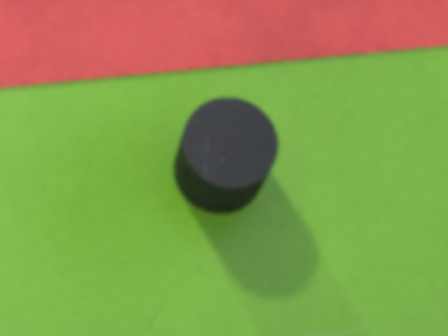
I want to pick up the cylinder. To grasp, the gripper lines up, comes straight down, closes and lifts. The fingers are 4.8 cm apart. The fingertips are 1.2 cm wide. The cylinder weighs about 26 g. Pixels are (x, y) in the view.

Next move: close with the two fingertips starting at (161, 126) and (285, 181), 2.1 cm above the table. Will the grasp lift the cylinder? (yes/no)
yes
